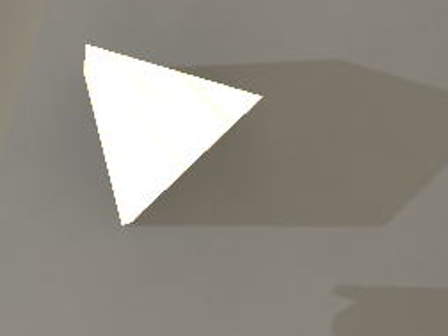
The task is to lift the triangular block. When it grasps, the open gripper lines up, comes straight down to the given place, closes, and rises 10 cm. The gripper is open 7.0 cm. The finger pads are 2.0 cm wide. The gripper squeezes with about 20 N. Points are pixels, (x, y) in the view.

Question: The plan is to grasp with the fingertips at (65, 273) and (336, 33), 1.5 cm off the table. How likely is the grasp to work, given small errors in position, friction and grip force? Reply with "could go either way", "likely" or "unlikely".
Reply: likely
